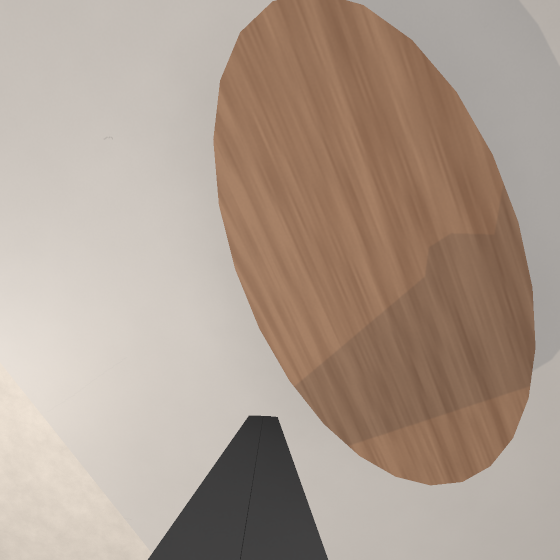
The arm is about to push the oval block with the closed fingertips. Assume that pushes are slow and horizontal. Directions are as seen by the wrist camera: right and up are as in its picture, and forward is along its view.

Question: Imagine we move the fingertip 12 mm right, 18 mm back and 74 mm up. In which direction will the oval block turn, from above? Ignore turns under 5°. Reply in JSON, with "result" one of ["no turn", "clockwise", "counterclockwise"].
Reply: {"result": "clockwise"}

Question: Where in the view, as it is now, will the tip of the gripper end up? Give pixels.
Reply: [292, 247]

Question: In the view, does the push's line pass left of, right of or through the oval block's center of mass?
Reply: Left of it

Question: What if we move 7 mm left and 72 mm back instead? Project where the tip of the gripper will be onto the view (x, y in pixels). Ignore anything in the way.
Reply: [217, 558]

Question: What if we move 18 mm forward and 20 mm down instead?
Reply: [265, 449]
